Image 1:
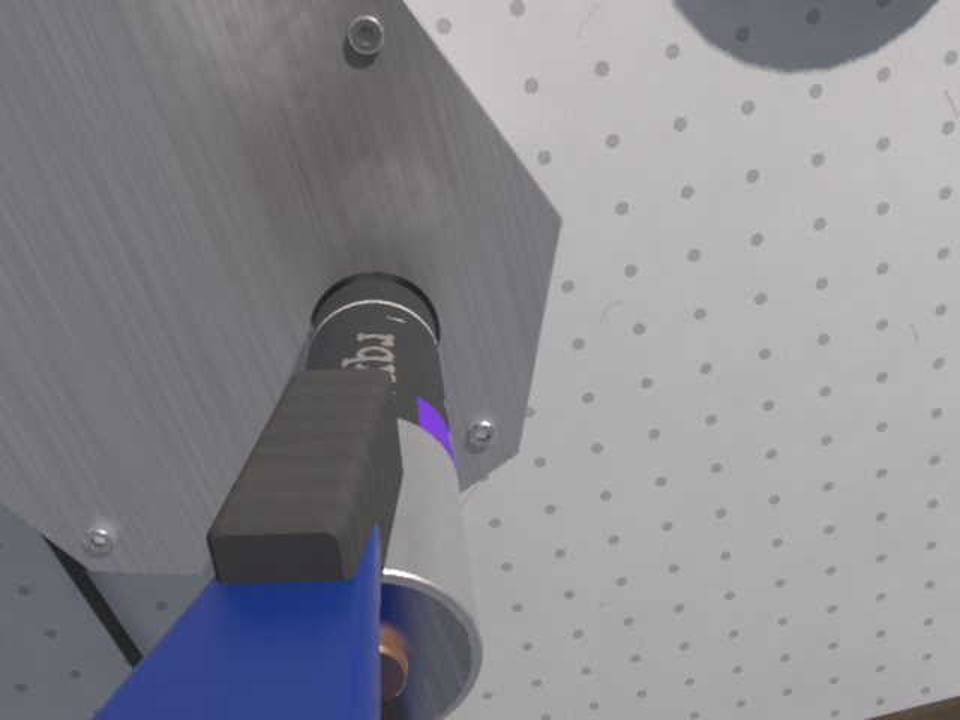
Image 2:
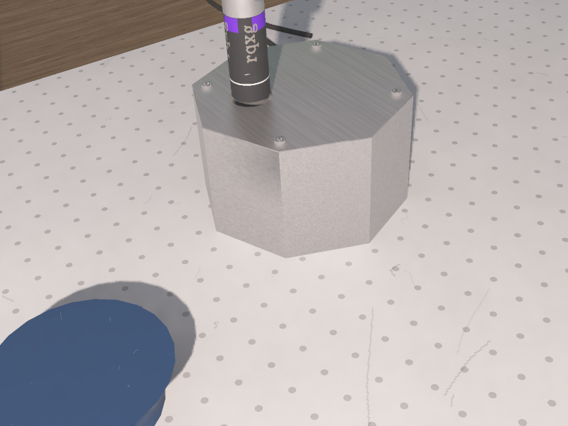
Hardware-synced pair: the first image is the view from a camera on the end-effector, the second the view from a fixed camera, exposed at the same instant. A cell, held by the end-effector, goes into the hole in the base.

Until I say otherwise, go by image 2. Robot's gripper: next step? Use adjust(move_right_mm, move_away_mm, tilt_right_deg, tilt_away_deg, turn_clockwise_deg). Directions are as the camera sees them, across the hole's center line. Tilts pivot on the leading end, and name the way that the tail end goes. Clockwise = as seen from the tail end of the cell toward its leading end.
adjust(-0.1, 0.3, 0, 0, 0)
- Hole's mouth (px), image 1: (375, 333)
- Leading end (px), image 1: (375, 336)
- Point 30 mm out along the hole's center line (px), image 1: (372, 430)
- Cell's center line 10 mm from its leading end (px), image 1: (374, 364)
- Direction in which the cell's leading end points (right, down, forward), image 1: [-0.11, -0.42, 0.90]
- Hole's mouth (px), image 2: (251, 95)
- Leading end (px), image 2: (251, 93)
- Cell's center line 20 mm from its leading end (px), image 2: (247, 54)
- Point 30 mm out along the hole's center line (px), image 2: (245, 36)
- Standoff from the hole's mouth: 1.6 mm
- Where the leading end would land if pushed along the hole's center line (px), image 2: (251, 96)
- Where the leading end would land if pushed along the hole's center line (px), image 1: (375, 331)
